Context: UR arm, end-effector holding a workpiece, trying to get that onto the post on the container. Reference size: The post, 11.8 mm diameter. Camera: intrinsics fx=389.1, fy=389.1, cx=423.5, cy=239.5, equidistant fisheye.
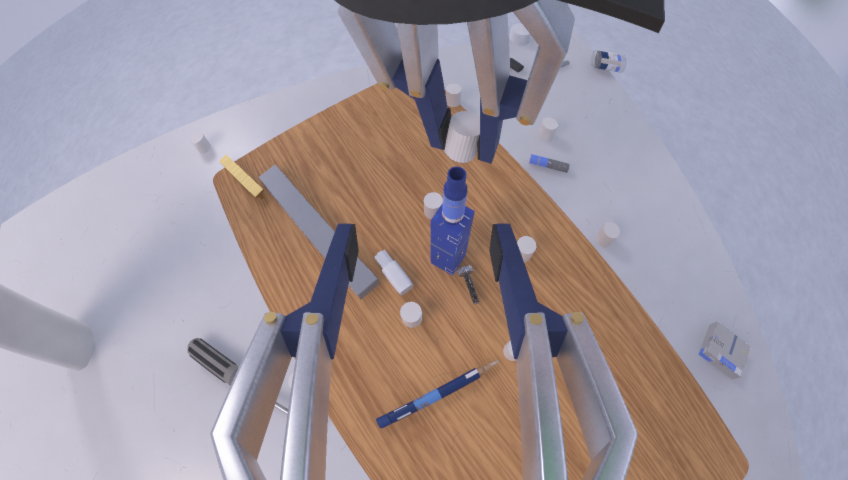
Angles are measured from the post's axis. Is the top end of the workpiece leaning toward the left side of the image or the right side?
Right side

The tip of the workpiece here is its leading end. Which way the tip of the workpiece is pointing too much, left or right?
It points too much to the left.

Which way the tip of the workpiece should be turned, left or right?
It should be turned to the right.
